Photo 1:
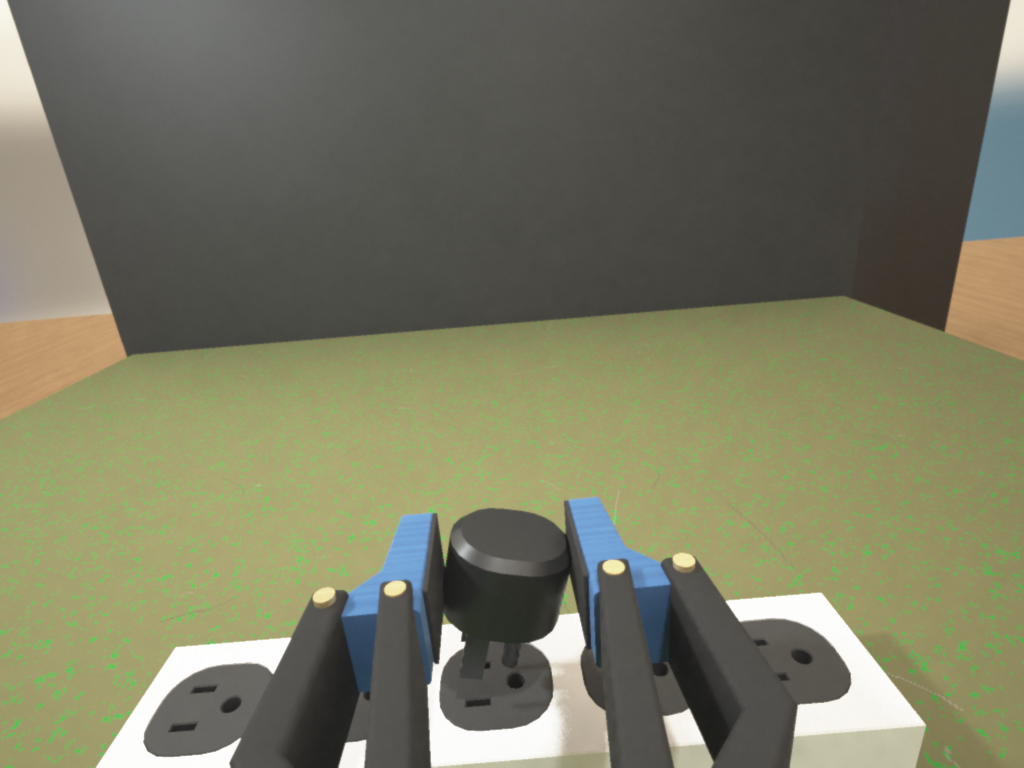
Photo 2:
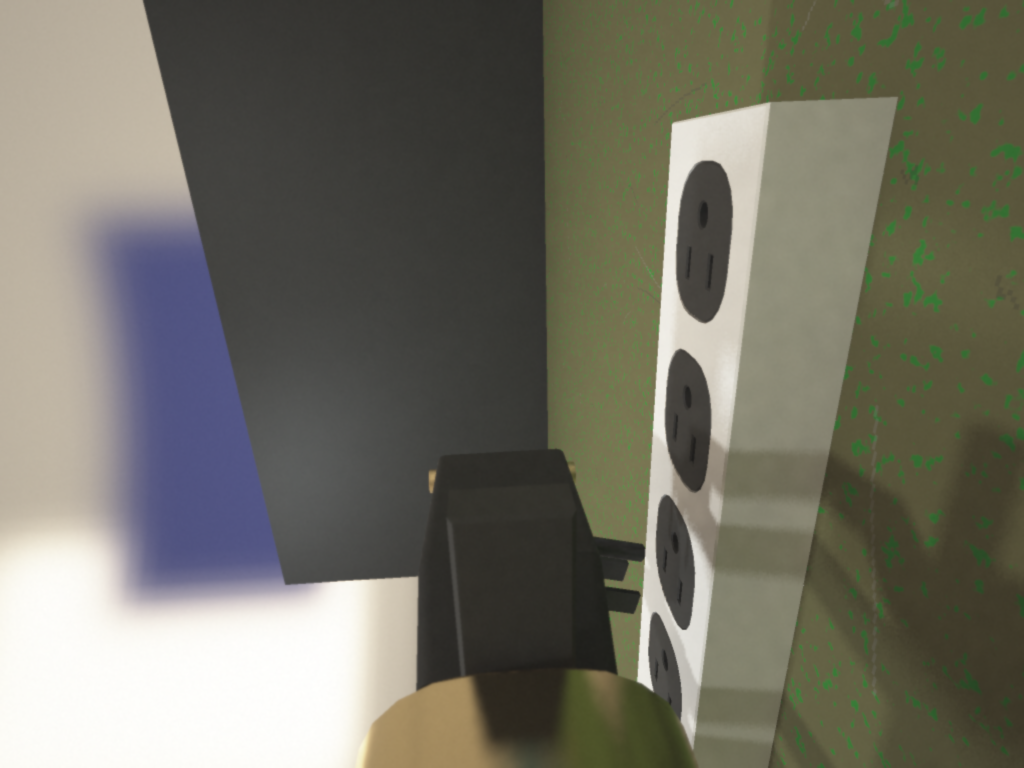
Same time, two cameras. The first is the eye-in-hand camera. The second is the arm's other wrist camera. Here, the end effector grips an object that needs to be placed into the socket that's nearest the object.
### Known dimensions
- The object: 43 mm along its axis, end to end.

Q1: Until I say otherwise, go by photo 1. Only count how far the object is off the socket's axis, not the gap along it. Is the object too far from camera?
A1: No
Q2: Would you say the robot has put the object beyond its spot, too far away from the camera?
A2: No
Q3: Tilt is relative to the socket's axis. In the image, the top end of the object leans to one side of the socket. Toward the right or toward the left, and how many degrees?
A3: Toward the right, 14.0°
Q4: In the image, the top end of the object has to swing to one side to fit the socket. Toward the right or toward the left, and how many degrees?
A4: Toward the left, 14.0°
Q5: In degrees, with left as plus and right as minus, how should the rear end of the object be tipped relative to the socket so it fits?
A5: +14.0°
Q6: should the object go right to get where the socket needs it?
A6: yes
